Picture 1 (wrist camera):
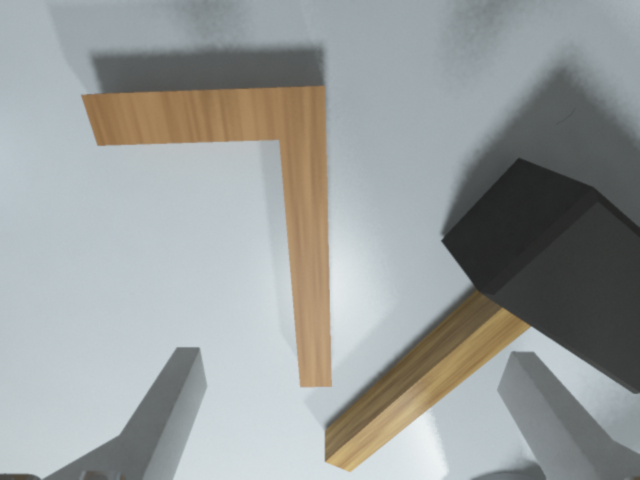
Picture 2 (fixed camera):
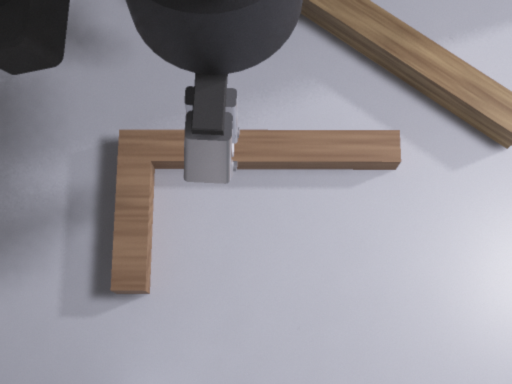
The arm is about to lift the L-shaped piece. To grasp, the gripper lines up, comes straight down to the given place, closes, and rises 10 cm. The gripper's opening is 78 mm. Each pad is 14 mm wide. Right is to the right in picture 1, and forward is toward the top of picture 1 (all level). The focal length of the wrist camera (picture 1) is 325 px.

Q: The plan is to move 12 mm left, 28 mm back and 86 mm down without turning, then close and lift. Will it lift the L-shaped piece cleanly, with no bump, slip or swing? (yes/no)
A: yes
